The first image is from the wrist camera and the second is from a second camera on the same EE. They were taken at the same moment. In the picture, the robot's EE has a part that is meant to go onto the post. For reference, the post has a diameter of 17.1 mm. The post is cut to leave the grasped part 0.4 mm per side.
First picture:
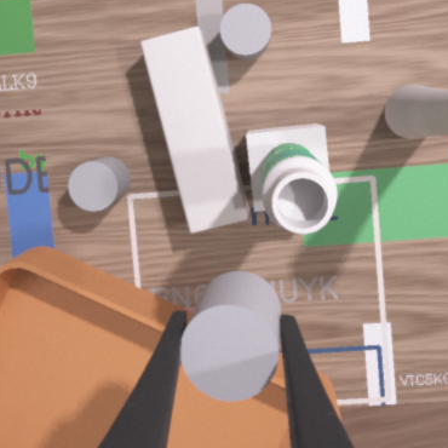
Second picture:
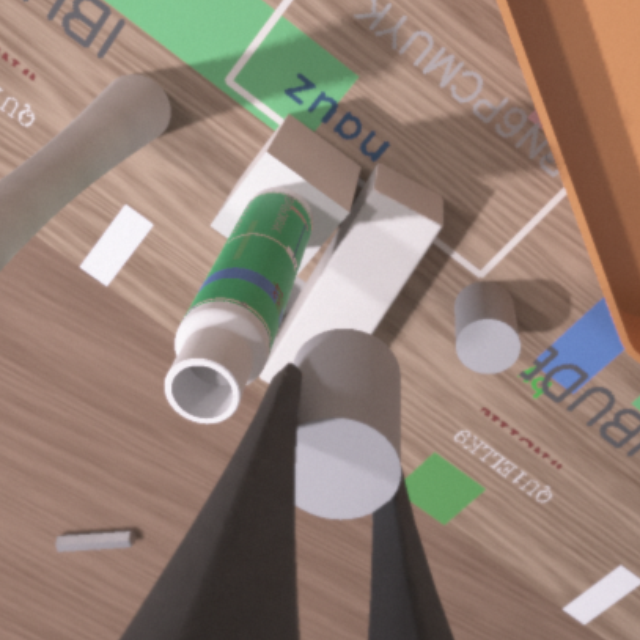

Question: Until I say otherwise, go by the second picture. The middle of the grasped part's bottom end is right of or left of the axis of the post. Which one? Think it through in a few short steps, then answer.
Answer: Leading end at (346,374), post at (202,392)
Gap along the axis ≈ 3.8 mm
Pushed straight on, it lands at (348,363)
Its miss has a component of 130.3 px right
Scale that way ≈ 4.63 px/mm
Offset = 130.3 / 4.63 = 28.1 mm
Final answer: right
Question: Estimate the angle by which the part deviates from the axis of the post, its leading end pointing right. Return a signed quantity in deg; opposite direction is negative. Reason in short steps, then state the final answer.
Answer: Leading end at (346,374)
20 mm back along its center line: (339,438)
If it were straight, that would be at (334,436)
The difference has a component of 5.3 px right
At about 5.4 px/mm, that's 5.3 / 5.4 = 1.0 mm
Its tail end leans asin(1.0 / 20) = 3° that way, so its leading end points left
Final answer: -3
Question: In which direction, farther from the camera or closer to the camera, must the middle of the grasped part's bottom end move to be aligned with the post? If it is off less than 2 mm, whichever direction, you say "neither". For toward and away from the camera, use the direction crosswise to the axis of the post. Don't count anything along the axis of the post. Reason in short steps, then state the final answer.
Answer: Leading end at (346,374), post at (202,392)
Gap along the axis ≈ 3.8 mm
Pushed straight on, it lands at (348,363)
Its miss has a component of 71.7 px closer to the camera
Scale that way ≈ 3.84 px/mm
Offset = 71.7 / 3.84 = 18.7 mm
Final answer: farther
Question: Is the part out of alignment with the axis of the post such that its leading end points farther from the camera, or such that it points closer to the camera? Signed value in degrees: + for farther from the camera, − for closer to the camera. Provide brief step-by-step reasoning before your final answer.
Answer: Leading end at (346,374)
20 mm back along its center line: (339,438)
If it were straight, that would be at (334,436)
The difference has a component of 0.6 px farther from the camera
At about 4.39 px/mm, that's 0.6 / 4.39 = 0.1 mm
Its tail end leans asin(0.1 / 20) = 0° that way
Final answer: 0
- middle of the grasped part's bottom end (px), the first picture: (239,311)
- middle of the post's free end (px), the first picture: (302,203)
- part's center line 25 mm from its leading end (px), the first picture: (230,347)
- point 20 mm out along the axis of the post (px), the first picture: (307,216)
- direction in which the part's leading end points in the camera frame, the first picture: [0.10, -0.07, 0.99]
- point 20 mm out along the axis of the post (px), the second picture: (175,452)
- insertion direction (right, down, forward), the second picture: [0.12, -0.36, 0.92]
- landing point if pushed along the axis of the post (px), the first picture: (240,307)
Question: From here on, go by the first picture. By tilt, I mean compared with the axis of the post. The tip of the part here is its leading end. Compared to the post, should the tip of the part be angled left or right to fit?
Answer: Left.
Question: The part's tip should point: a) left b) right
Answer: a
